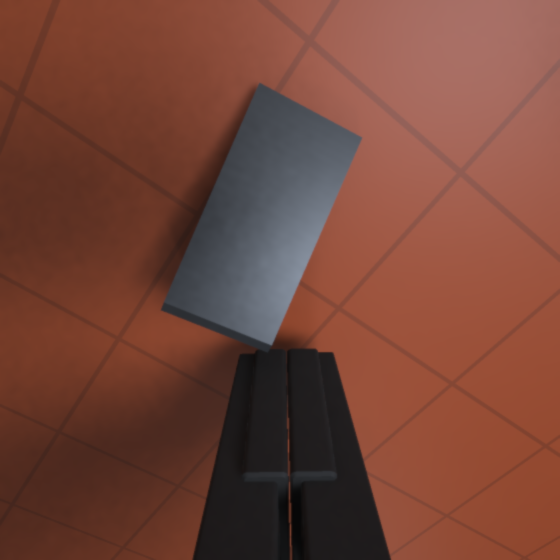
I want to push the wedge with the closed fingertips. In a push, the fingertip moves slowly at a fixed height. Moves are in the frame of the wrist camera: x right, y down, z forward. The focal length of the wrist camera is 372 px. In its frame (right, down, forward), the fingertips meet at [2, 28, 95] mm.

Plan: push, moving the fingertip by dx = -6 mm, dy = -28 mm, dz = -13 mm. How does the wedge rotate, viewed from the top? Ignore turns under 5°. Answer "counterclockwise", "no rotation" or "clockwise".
no rotation

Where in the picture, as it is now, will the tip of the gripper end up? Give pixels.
[261, 282]

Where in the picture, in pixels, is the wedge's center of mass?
[253, 239]

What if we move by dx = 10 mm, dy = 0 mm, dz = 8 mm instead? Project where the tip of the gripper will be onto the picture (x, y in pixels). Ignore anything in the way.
[322, 381]
